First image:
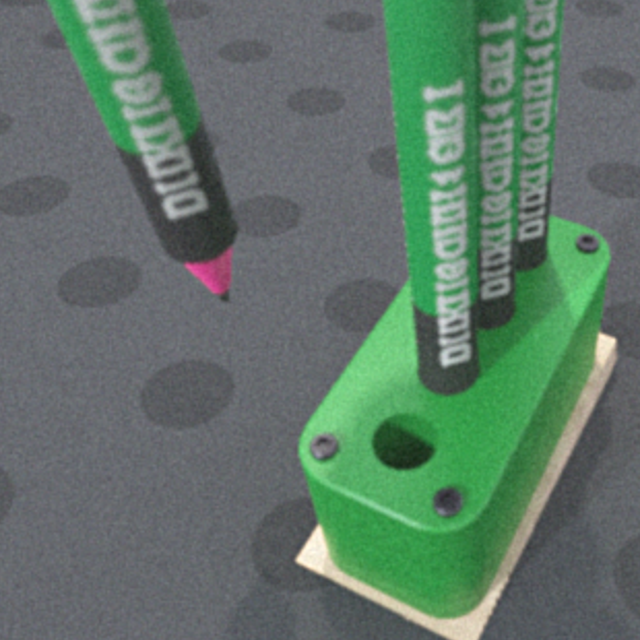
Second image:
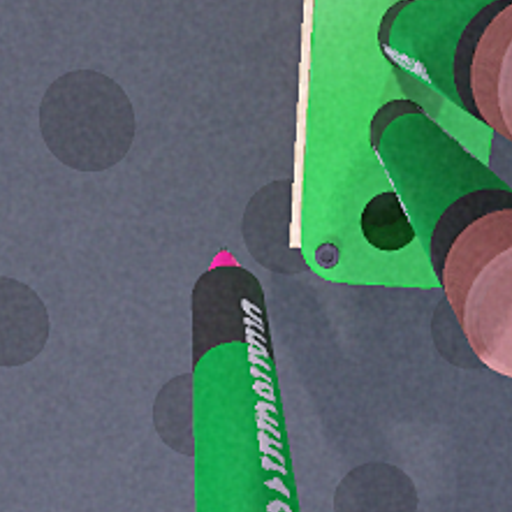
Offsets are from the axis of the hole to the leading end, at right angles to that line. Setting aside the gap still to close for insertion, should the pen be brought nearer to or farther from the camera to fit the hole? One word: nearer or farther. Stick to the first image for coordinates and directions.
nearer
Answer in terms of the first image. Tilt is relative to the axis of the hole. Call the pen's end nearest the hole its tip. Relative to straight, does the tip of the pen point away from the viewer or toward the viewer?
away
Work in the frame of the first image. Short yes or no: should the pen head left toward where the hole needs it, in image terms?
No
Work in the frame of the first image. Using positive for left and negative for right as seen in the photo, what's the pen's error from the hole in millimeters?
+23 mm
